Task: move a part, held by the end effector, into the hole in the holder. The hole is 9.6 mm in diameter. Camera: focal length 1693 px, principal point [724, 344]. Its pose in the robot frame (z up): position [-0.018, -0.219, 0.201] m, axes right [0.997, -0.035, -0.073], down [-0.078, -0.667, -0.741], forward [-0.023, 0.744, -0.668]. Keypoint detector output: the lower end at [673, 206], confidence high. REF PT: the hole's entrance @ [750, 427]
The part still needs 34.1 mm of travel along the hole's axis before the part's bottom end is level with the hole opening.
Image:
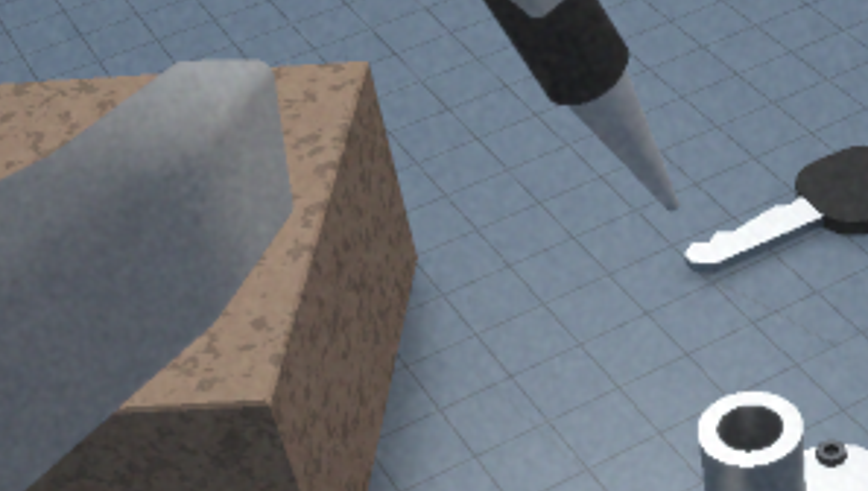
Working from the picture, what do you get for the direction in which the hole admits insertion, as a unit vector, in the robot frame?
[0.00, 0.00, -1.00]
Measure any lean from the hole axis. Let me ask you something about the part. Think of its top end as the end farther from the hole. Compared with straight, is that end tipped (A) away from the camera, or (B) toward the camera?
B
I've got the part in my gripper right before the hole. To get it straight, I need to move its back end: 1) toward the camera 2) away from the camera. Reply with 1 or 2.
2
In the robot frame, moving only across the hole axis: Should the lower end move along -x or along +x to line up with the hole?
+x
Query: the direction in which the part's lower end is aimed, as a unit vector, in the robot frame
[0.35, 0.04, -0.93]
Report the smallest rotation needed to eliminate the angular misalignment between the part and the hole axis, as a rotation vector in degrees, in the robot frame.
[-3, 21, 0]
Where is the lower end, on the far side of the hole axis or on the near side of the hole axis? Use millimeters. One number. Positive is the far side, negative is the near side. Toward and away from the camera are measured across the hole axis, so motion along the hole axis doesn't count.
7.7
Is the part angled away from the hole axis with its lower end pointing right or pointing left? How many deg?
right, 20.9°
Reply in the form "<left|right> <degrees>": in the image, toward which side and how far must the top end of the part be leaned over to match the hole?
right 20.9
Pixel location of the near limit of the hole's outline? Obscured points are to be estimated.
[753, 452]
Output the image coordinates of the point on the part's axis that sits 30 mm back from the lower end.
[562, 32]
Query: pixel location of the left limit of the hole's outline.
[716, 431]
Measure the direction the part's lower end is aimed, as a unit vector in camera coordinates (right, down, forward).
[0.42, 0.64, 0.65]
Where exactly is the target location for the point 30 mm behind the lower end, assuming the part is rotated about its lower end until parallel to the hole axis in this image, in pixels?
[649, 5]
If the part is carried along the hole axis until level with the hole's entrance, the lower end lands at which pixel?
[695, 395]
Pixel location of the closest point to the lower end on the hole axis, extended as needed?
[733, 237]
